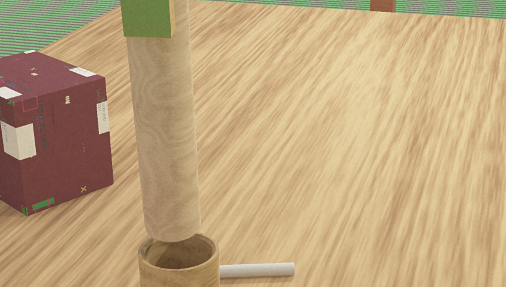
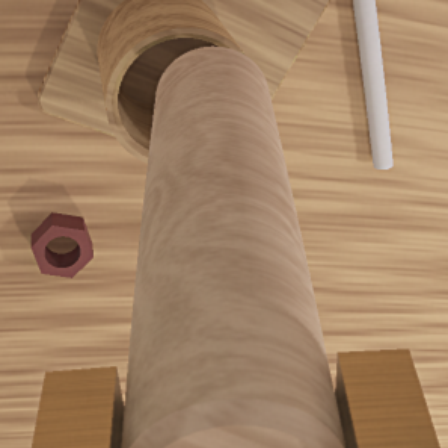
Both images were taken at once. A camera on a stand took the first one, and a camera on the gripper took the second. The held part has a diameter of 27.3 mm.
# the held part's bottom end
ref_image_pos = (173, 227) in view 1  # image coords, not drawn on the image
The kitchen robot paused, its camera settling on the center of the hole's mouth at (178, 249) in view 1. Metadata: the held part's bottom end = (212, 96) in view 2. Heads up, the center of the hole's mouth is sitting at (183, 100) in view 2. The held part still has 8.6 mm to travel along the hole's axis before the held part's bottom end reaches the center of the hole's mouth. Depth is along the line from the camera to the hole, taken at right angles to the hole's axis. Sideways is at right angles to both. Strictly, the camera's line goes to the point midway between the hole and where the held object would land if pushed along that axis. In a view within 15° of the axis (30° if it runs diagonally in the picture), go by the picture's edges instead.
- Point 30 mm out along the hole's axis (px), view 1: (175, 193)
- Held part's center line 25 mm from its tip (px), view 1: (169, 185)
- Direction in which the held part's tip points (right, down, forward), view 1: [0.02, 0.85, 0.52]
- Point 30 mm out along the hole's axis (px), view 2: (201, 145)
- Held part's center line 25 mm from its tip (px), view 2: (214, 136)
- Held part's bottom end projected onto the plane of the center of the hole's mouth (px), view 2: (206, 85)
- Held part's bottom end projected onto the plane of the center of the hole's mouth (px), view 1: (174, 243)
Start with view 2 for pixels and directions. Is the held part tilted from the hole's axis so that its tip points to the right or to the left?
Right
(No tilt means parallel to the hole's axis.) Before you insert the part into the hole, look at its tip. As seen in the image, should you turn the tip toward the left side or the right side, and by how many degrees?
The left side, 8 degrees
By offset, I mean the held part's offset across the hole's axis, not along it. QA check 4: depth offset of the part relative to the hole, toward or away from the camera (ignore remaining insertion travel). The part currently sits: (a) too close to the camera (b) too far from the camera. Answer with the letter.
a
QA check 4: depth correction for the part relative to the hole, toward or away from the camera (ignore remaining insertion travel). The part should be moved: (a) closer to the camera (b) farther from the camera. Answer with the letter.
b
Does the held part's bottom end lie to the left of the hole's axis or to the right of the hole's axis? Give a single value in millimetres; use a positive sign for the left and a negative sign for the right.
-7.0
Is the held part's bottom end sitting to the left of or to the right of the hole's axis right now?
Right
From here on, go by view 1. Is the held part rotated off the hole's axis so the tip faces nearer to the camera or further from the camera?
Further
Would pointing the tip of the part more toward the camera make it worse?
No
